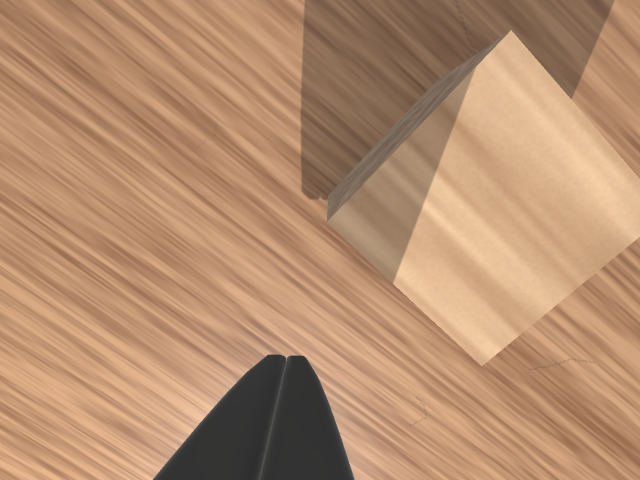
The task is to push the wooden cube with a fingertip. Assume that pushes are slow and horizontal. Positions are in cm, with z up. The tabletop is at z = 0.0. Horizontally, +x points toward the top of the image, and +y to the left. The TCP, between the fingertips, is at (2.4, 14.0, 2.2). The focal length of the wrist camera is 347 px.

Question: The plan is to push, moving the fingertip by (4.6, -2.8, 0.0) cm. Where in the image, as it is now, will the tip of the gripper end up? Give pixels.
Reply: (395, 202)

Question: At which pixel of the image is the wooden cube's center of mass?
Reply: (453, 201)

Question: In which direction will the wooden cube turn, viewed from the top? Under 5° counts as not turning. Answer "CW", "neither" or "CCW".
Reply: CW
